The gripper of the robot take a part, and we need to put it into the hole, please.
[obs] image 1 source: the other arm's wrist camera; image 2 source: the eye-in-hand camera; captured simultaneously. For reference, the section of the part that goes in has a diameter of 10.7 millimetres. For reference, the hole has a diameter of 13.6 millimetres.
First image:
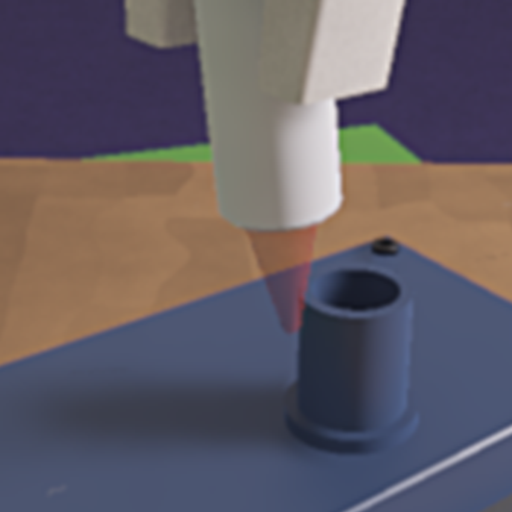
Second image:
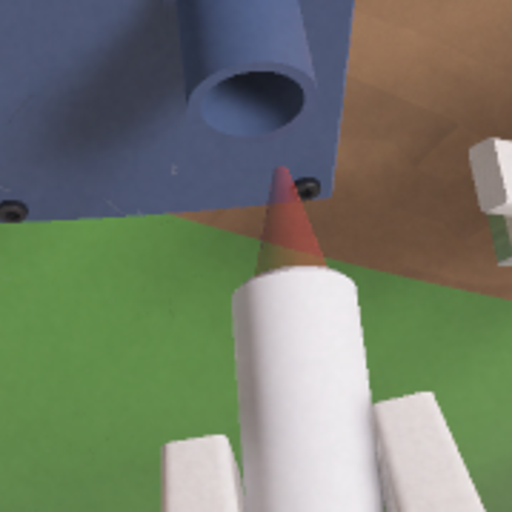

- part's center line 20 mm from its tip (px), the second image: [294, 298]
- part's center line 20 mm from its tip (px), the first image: [279, 199]
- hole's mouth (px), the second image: [253, 104]
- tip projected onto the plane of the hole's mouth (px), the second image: [280, 168]
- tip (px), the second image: [280, 170]

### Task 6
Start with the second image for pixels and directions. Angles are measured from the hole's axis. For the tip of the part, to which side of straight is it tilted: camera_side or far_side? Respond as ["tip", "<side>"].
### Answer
["tip", "camera_side"]

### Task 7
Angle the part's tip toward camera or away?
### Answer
away

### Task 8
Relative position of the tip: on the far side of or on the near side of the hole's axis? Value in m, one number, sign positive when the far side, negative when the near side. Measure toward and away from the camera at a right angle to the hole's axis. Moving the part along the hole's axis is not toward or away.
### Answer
+0.016

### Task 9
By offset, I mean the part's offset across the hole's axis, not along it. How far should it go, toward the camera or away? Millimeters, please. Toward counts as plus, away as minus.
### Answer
+16 mm
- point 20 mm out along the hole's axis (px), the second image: [273, 234]

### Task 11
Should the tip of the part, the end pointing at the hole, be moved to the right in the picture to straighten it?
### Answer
No

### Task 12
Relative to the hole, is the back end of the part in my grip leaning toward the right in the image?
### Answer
No
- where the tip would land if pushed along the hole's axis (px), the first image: [290, 331]
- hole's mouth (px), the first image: [356, 289]
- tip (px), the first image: [290, 329]

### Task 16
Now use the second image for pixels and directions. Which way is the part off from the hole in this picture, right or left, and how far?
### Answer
Right, 2 mm
